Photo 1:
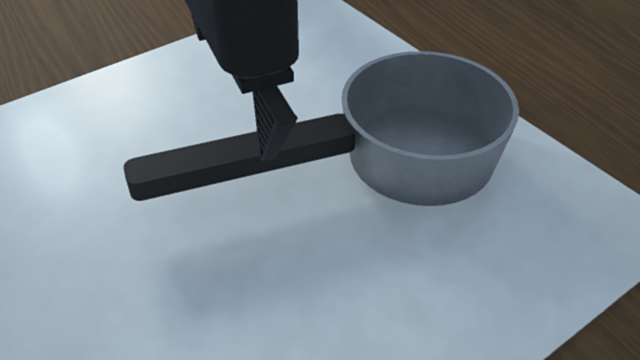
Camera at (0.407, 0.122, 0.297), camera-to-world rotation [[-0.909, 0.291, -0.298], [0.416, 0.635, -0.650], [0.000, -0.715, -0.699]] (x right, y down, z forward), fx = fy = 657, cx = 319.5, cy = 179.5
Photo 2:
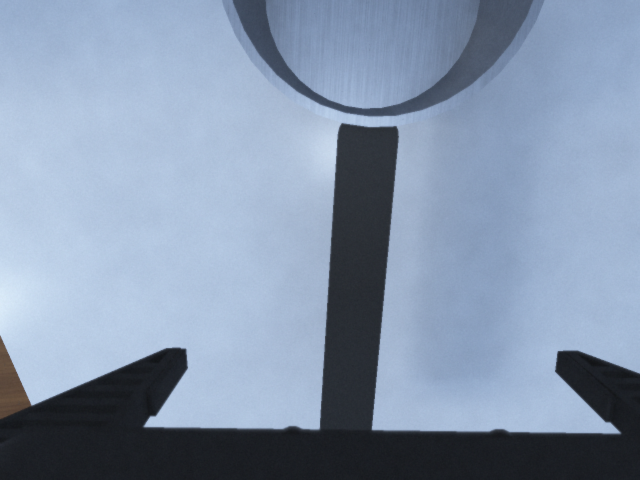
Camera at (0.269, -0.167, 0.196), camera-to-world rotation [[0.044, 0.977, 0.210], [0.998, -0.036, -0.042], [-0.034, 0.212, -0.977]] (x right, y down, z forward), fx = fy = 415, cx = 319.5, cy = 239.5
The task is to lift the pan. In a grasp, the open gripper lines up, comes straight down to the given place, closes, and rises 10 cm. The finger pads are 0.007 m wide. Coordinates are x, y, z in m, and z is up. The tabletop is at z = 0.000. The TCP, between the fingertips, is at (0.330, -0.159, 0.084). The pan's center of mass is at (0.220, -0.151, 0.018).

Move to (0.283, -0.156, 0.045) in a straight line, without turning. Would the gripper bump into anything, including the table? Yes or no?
No
